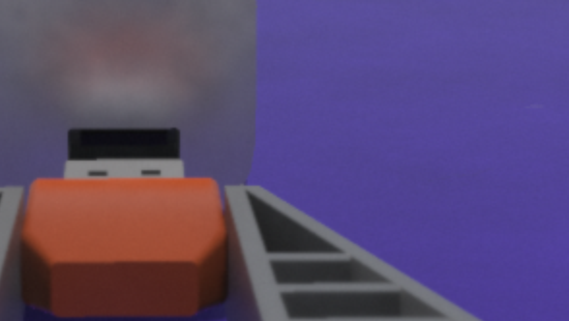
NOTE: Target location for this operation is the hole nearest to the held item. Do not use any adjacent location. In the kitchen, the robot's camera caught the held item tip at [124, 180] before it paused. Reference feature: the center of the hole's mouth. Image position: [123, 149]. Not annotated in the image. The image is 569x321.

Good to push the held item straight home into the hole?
Yes. It's lined up and straight, so push it straight in.
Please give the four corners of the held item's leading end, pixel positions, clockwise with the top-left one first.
[65, 159], [182, 158], [182, 201], [65, 202]
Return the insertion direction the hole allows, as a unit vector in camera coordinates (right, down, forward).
[0.00, -0.21, 0.98]
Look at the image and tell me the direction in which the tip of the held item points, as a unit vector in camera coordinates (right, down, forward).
[0.00, -0.21, 0.98]
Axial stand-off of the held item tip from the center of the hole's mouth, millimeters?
Can't tell exactly from nearly end-on: roughly 10 to 31 mm. A side view would help.
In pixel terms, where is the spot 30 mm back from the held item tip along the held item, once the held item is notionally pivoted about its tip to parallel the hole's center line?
[124, 268]
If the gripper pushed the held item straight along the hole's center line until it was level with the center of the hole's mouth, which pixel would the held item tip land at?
[124, 149]
